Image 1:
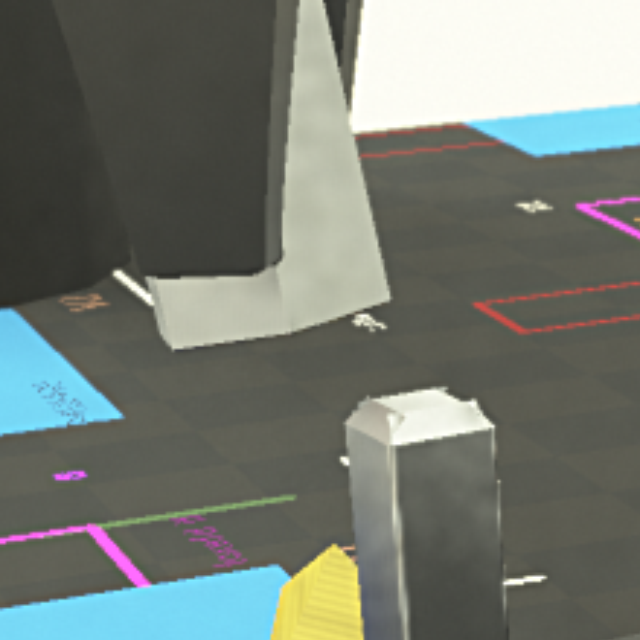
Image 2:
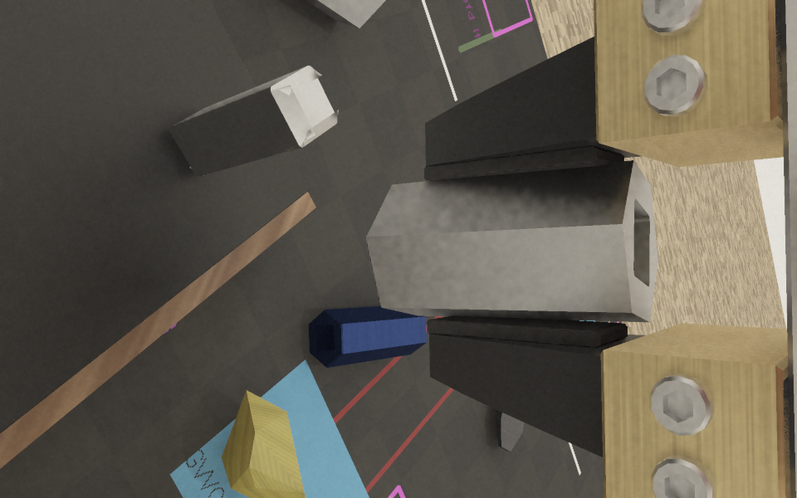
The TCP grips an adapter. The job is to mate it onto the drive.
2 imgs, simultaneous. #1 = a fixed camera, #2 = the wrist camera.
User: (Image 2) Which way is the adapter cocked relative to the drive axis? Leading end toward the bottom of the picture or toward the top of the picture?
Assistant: Up

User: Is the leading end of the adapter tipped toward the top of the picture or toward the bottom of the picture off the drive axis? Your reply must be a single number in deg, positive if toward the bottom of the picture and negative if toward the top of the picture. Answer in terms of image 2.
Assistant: -5

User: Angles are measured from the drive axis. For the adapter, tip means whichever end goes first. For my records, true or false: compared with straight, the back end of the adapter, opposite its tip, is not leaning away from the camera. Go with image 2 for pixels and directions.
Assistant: False

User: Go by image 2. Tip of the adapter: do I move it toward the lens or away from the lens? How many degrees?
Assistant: Away from the lens, 8°

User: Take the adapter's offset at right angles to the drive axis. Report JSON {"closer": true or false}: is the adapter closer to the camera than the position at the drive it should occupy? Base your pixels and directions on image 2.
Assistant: {"closer": false}

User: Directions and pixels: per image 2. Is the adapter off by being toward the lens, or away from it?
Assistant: Away from the lens, 10.3 mm.
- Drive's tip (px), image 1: (417, 400)
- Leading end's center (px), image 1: (275, 320)
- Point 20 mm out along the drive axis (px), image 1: (398, 158)
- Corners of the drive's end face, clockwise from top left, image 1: (354, 398), (440, 383), (481, 402), (393, 418)
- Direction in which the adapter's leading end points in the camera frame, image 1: [0.18, 0.95, 0.27]
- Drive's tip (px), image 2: (314, 102)
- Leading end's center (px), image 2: (404, 252)
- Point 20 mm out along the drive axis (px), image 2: (421, 65)
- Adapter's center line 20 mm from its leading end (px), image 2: (522, 248)
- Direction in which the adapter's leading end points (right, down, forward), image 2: [-0.85, 0.03, 0.52]
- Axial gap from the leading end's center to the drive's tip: 1.8 mm
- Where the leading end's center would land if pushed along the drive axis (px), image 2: (395, 253)
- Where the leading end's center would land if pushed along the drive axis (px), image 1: (277, 340)

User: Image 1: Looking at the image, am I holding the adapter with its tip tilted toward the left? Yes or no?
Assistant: No

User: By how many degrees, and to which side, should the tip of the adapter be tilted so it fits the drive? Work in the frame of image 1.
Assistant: 8° to the left

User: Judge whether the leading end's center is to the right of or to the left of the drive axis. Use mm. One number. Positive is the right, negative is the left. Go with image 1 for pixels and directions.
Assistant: -11.3

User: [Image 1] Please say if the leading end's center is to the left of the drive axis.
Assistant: Yes
